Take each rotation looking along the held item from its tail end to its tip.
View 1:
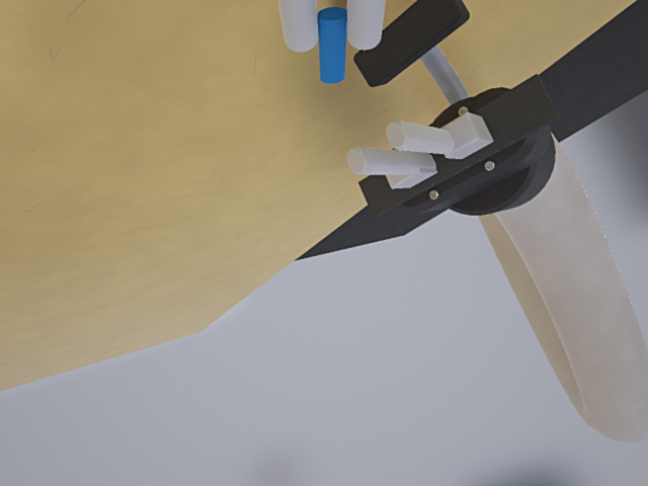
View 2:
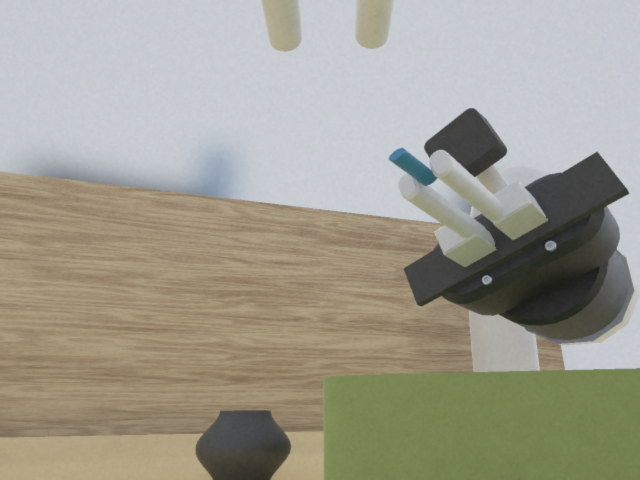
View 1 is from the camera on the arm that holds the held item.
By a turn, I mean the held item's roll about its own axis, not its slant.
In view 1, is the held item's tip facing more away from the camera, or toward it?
Away
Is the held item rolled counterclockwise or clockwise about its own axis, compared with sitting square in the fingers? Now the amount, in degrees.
5° counterclockwise
